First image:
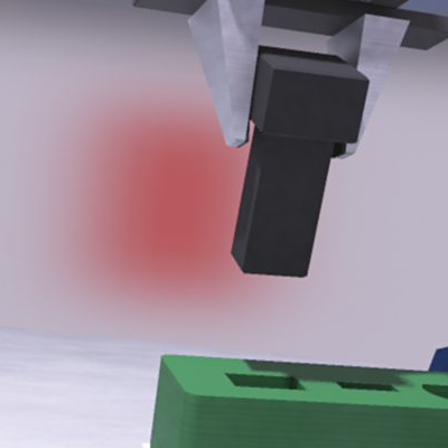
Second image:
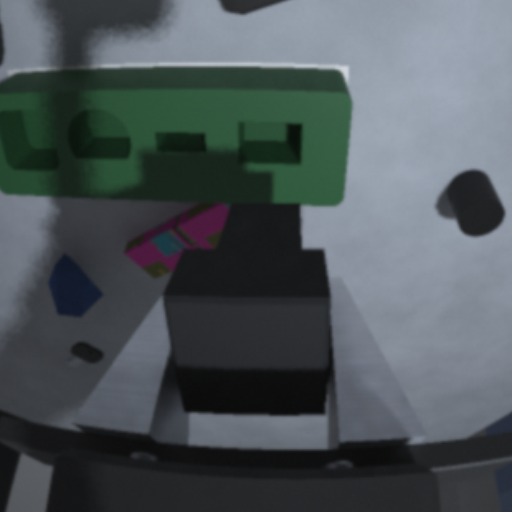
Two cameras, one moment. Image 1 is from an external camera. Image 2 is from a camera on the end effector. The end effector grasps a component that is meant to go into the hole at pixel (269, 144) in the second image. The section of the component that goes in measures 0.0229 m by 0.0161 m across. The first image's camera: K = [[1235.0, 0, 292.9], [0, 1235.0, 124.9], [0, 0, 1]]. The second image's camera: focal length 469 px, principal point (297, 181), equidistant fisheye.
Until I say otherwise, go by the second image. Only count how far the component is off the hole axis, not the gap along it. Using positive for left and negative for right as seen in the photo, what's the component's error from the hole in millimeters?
-1.6 mm

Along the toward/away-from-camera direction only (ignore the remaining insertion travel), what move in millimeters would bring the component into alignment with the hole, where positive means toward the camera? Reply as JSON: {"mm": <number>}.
{"mm": 13.3}

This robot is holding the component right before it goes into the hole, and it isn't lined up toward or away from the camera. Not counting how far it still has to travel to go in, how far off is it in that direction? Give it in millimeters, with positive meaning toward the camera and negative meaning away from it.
-13.3 mm

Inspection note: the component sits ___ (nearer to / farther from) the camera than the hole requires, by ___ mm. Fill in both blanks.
Farther from, 13.3 mm

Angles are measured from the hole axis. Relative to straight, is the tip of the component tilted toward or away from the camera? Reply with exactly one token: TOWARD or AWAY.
AWAY

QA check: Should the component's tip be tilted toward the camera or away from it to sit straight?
The tip should be tilted 12° toward the camera.
